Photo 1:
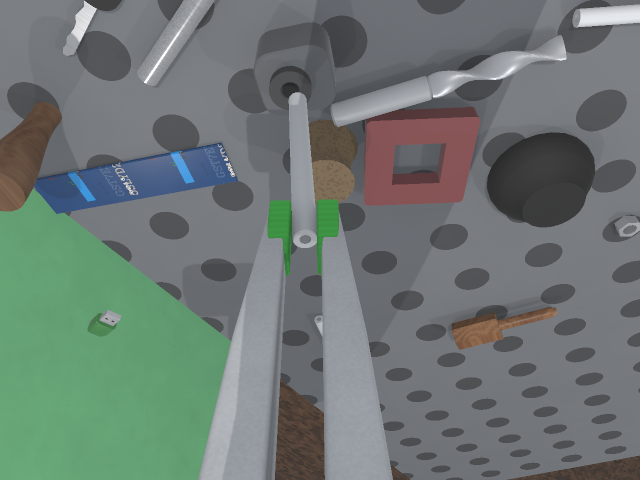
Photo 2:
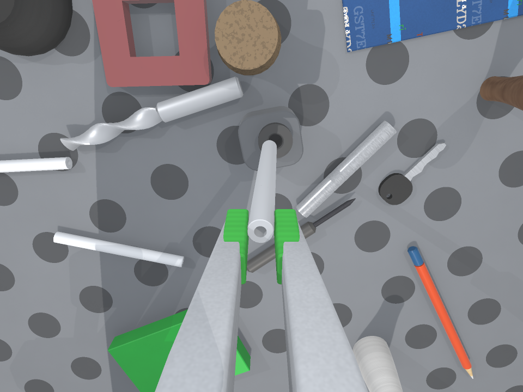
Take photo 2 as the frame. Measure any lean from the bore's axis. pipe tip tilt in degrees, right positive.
3
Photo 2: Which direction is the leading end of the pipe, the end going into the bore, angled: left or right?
right
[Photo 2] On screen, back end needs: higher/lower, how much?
Higher, 3°
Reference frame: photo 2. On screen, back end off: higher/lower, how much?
Lower, 3°
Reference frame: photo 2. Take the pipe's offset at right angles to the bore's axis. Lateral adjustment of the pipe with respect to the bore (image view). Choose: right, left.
Right
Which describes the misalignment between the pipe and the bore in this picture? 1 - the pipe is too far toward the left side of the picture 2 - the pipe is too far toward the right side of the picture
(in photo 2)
1
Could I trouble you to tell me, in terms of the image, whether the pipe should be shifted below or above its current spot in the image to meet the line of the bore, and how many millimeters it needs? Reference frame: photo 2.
Above, 1 mm
